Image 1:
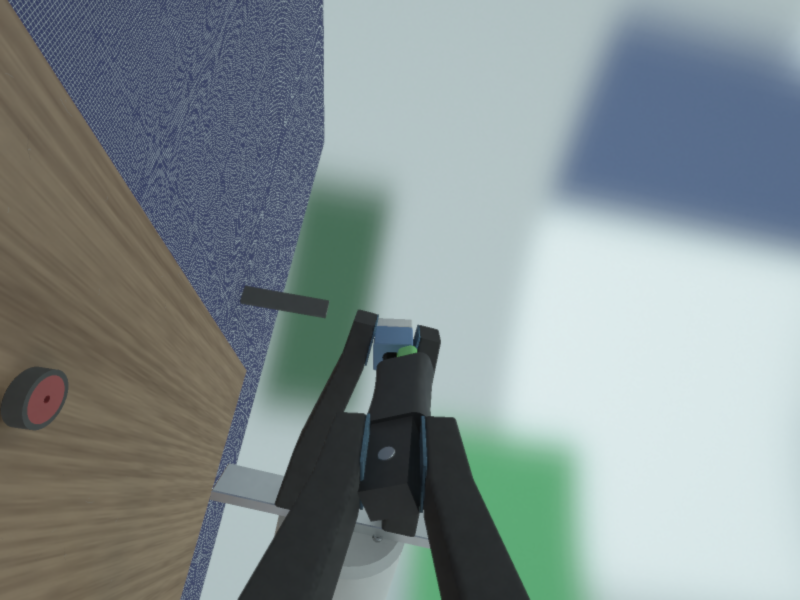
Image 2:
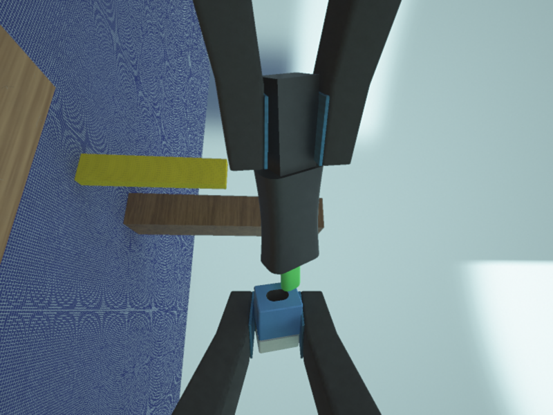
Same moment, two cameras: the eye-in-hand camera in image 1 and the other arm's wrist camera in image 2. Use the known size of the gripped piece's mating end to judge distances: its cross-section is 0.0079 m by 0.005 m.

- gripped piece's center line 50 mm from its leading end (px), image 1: (396, 436)
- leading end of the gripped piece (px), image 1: (407, 351)
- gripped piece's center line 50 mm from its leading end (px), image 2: (288, 162)
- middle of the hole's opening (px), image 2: (277, 295)
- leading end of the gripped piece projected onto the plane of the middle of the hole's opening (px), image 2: (290, 285)
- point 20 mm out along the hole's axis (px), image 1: (390, 386)
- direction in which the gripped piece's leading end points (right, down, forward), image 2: [0.03, 0.87, 0.50]

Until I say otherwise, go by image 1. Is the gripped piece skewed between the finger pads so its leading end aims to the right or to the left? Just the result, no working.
right

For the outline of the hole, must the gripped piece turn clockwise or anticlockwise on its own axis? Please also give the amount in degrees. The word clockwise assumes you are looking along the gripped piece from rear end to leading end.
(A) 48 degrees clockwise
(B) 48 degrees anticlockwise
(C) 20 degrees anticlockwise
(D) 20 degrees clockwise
D

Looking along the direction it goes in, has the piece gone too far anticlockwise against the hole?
Yes
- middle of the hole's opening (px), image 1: (392, 358)
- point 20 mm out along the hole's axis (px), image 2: (279, 252)

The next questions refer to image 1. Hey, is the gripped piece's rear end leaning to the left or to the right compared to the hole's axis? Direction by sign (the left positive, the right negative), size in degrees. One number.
3

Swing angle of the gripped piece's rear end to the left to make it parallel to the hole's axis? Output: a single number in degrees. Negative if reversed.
-3

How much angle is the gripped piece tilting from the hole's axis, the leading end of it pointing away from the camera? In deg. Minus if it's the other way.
1
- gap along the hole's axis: 0.4 mm
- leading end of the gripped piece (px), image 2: (290, 285)

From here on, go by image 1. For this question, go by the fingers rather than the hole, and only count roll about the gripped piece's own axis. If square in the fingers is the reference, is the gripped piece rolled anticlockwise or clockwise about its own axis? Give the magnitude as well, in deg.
anticlockwise, 20 degrees
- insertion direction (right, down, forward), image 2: [-0.03, 0.87, 0.49]

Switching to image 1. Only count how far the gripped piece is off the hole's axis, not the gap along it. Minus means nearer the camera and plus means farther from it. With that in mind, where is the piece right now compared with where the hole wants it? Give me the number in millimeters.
-3.5 mm

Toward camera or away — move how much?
3.5 mm away from the camera.
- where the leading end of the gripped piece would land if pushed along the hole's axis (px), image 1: (407, 351)

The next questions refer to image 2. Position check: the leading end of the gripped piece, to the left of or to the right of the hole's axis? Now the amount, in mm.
right, 4.7 mm

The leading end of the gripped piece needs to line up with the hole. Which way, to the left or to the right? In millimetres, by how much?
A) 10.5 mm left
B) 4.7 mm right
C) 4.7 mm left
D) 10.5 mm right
C
